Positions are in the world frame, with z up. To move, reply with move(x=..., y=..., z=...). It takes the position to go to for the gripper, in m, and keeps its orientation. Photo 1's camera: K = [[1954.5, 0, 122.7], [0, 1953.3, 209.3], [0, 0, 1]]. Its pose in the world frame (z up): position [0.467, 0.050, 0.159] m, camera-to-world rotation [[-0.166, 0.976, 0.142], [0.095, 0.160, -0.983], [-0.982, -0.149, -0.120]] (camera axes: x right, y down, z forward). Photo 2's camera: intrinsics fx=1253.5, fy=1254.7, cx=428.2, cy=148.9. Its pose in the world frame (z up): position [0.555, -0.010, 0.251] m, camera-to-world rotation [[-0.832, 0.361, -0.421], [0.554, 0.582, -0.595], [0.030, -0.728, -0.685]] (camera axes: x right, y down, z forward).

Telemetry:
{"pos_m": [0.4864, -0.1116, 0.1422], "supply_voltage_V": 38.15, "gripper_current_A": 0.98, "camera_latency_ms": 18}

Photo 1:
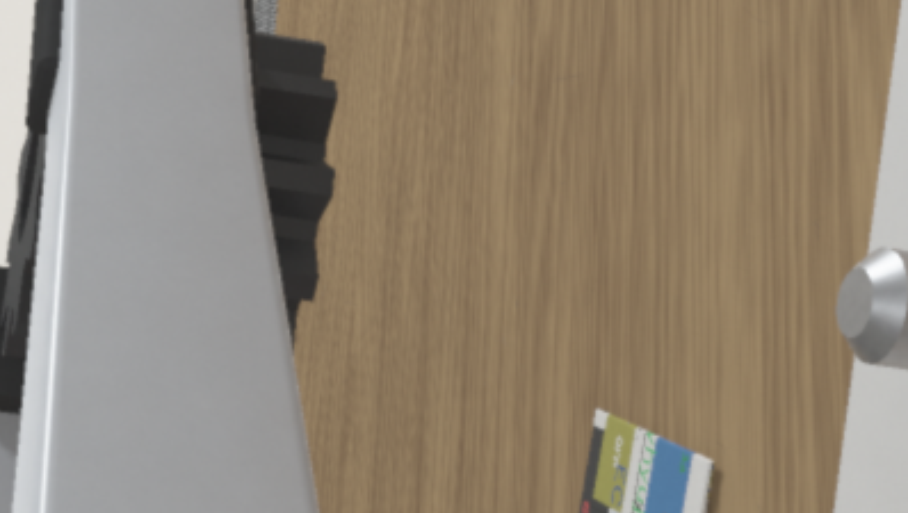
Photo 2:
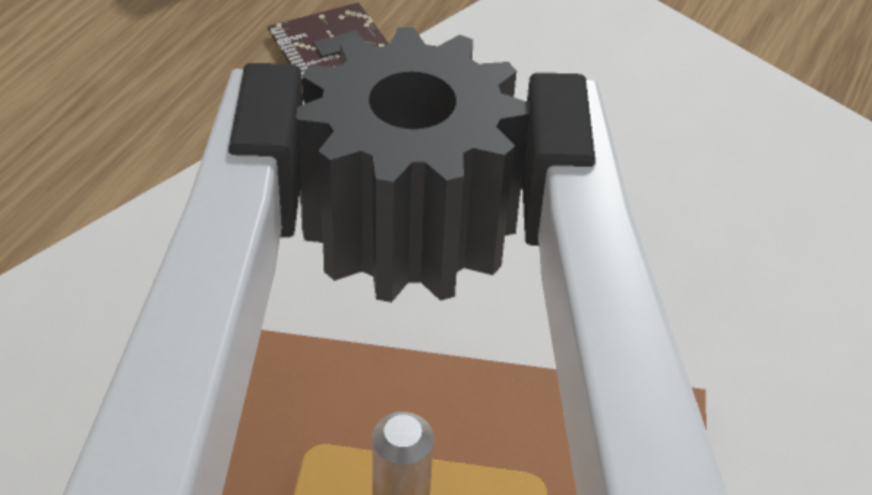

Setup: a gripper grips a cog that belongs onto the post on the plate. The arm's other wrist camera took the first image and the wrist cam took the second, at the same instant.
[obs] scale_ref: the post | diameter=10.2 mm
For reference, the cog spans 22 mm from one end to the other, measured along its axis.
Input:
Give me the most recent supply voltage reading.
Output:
38.15 V
